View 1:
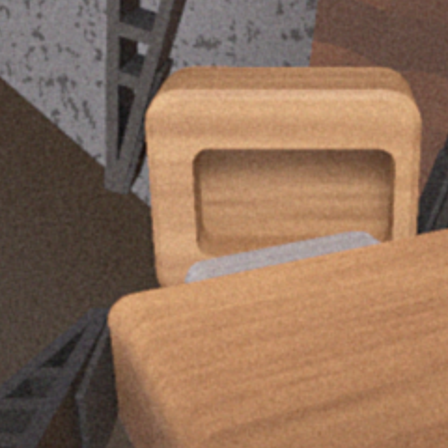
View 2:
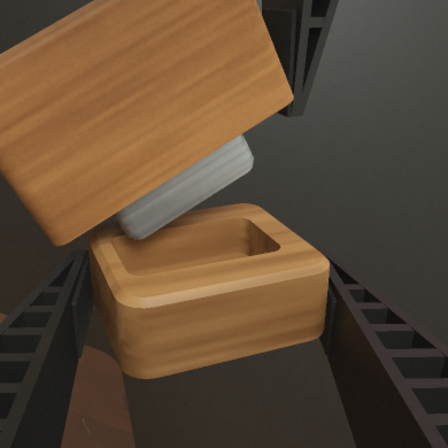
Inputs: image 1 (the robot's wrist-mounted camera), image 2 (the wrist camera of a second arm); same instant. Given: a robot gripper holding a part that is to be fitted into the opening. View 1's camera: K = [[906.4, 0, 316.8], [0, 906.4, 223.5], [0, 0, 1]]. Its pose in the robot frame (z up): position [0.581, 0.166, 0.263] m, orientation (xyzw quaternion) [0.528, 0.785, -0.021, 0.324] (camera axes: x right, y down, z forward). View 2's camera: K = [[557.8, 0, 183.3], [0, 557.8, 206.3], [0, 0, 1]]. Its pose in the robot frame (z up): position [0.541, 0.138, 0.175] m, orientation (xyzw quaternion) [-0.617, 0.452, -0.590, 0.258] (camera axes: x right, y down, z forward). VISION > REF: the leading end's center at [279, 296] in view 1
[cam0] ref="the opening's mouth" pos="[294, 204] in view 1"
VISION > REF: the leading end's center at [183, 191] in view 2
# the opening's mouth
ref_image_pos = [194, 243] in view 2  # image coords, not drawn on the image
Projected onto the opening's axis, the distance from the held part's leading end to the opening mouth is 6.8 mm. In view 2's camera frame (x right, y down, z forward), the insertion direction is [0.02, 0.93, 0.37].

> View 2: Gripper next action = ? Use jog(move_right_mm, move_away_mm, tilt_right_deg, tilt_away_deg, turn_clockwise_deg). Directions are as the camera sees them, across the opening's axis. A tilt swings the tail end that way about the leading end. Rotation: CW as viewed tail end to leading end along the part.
jog(2.2, -12.9, 25, 9, 0)
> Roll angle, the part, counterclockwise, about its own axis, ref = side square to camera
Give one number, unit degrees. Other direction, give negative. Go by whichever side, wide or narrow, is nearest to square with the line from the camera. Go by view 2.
8
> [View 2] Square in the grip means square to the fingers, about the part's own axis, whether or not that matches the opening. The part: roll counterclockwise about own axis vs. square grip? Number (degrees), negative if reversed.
-1
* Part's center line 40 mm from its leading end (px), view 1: [413, 433]
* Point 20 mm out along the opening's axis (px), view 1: [291, 258]
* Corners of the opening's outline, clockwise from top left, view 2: [108, 237], [245, 216], [285, 249], [130, 278]
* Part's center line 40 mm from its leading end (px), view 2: [92, 25]
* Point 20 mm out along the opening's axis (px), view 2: [193, 149]
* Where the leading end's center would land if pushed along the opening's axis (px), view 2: [183, 219]
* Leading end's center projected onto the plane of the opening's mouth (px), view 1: [280, 276]
